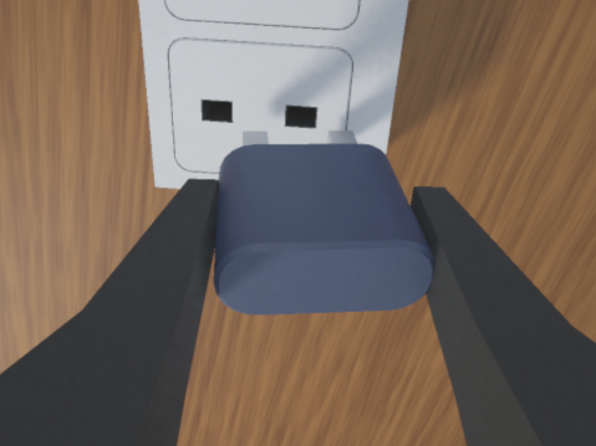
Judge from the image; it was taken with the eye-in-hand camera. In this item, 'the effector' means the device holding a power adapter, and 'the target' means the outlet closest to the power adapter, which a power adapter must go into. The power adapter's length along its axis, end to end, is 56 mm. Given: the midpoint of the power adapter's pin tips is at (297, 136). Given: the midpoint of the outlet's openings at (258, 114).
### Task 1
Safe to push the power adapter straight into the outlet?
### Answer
Not yet. Swing the power adapter's rear end 9 degrees left, pivoting on its tip. Shift the power adapter 1.11 cm left and 0.23 cm toward the camera. Then push it straight in.
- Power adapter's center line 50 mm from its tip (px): (322, 259)
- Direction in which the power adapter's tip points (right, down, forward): [-0.08, -0.55, 0.83]
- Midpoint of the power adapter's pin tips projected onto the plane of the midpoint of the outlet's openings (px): (298, 131)
